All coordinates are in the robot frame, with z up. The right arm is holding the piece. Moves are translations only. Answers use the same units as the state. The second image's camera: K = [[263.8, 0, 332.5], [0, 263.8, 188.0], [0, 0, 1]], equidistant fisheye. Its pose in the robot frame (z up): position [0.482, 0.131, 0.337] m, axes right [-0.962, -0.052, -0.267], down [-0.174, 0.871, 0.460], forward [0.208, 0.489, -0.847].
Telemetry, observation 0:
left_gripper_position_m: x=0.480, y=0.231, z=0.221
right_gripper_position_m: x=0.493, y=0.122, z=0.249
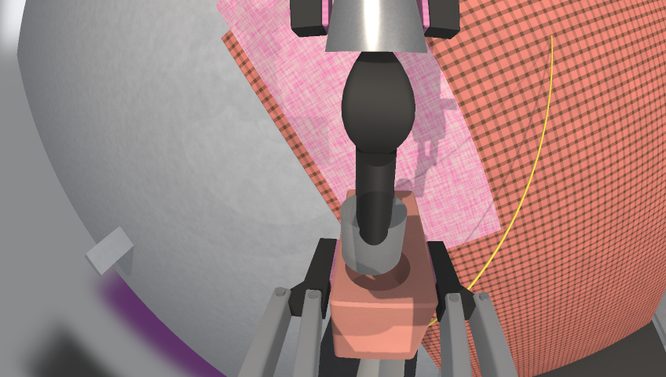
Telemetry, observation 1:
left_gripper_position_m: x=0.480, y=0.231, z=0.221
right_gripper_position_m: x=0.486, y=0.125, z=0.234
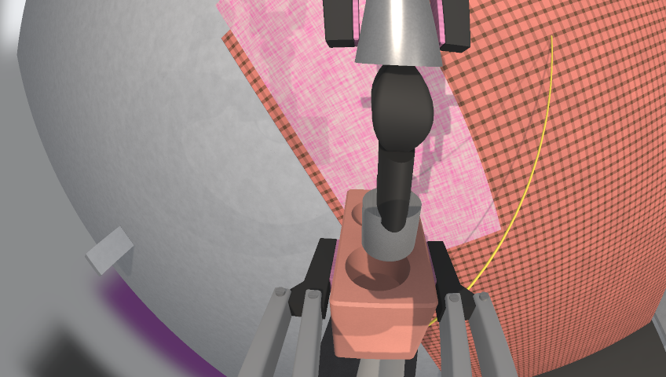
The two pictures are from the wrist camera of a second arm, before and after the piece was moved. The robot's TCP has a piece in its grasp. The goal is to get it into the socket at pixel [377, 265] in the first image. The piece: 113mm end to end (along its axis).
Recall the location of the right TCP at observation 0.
x=0.493, y=0.122, z=0.249
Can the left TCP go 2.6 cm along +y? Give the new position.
x=0.480, y=0.257, z=0.221
